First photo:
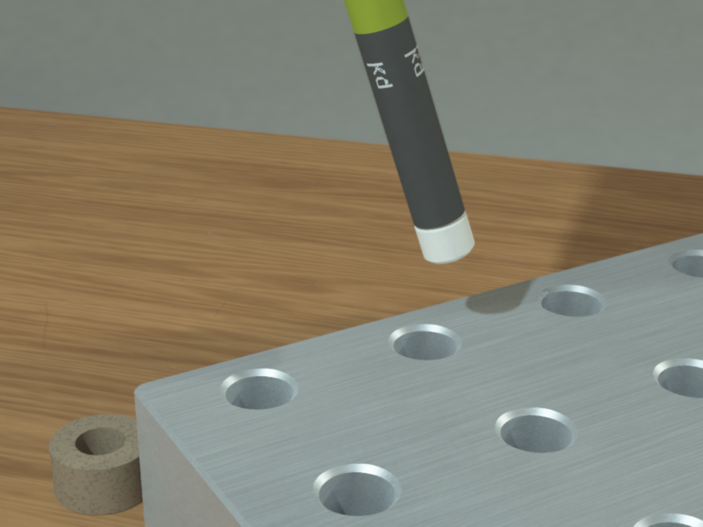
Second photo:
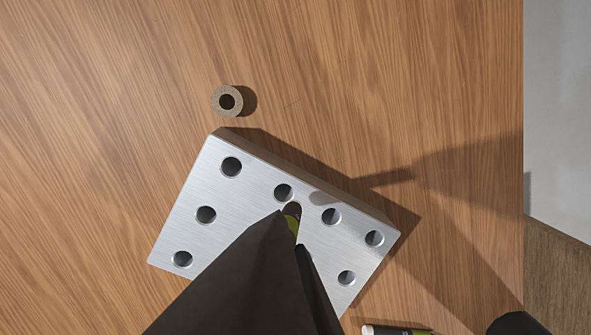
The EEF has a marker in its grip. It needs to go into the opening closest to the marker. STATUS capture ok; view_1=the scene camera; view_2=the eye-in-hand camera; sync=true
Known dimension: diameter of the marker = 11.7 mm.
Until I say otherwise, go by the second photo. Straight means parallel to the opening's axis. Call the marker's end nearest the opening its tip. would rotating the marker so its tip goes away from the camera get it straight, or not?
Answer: no

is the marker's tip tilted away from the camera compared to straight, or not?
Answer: yes

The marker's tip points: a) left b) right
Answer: b

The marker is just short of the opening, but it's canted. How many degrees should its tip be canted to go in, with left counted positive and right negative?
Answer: +6°

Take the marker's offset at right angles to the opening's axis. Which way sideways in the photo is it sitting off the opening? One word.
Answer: right

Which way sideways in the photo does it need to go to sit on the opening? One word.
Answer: left

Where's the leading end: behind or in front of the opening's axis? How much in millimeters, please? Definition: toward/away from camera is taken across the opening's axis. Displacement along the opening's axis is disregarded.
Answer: 3 mm behind

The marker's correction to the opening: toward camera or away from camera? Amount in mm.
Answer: Toward camera, 3 mm.
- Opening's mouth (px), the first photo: (425,341)
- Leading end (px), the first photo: (450,252)
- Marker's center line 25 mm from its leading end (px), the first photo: (419,151)
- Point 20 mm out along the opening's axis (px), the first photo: (427,262)
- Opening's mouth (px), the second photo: (283,193)
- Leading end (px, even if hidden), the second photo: (293,208)
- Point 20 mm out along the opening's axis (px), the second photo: (284,204)
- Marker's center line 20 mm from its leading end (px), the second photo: (291,213)
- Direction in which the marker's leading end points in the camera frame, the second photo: [0.05, -0.03, 1.00]
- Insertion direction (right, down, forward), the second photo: [-0.09, -0.29, 0.95]
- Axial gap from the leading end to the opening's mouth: 20 mm
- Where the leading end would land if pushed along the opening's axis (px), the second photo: (291,196)
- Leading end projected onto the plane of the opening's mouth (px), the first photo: (447,333)

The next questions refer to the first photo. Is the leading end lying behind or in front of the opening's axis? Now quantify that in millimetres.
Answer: 4 mm behind

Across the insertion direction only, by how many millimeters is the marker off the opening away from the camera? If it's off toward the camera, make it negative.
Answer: +4 mm
